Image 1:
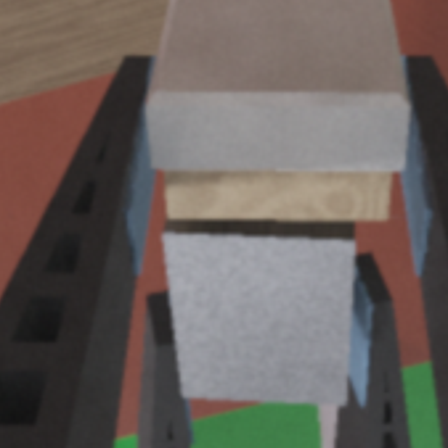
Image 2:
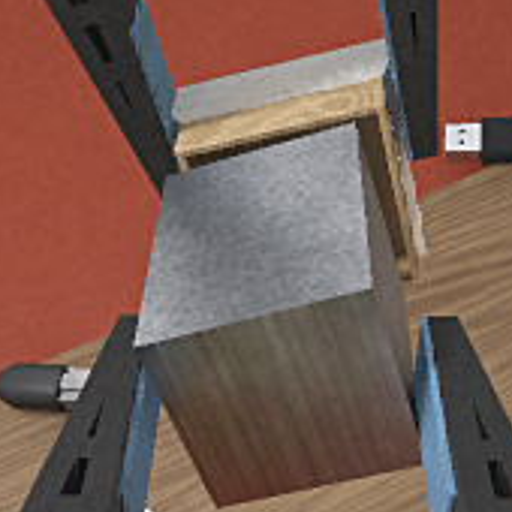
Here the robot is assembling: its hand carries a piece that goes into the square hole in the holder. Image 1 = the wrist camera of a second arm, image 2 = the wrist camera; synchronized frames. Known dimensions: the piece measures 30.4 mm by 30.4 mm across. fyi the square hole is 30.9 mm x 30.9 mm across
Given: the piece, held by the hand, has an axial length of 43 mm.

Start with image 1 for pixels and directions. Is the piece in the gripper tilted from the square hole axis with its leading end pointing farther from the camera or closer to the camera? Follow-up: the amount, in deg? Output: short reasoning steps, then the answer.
Leading end at (265, 173)
30 mm back along its center line: (269, 291)
If it were straight, that would be at (266, 296)
The difference has a component of 4.6 px farther from the camera
At about 3.89 px/mm, that's 4.6 / 3.89 = 1.2 mm
Its back end leans asin(1.2 / 30) = 2° that way, so its leading end points closer to the camera
So: Closer, 2°
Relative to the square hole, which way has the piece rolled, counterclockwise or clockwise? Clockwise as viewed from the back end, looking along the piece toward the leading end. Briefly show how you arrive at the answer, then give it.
Across its leading end, its midline runs from (177, 170) to (355, 176)
Matched to the square hole, that would run from (176, 173) to (355, 173)
So it's rolled about 3° counterclockwise
So: Counterclockwise
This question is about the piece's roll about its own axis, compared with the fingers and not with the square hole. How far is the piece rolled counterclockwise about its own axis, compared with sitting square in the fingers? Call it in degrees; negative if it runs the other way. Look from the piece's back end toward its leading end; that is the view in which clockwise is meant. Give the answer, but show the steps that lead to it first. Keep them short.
Across its leading end, its midline runs from (177, 170) to (355, 176)
Square in the fingers, that would run from (177, 188) to (351, 159)
So it's rolled about 17° counterclockwise
So: 17
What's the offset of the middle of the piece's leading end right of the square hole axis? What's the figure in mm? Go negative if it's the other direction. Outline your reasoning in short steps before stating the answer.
Leading end at (265, 173), square hole at (278, 154)
Gap along the axis ≈ 3.7 mm
Pushed straight in, it lands at (265, 156)
Its miss has a component of 13.2 px left
Scale that way ≈ 5.93 px/mm
Offset = 13.2 / 5.93 = 2.2 mm
So: -2.2
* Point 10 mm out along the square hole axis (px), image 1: (278, 199)
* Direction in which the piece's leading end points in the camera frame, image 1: [-0.01, -0.80, -0.59]
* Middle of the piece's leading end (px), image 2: (288, 231)
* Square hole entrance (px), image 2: (302, 220)
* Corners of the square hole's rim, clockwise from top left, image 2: (184, 156), (377, 112), (412, 279), (237, 314)
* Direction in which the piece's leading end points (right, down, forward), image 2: [0.02, -0.64, 0.77]
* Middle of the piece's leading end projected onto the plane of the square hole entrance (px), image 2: (288, 219)
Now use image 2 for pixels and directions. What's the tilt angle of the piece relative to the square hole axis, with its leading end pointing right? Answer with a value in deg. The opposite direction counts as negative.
-1
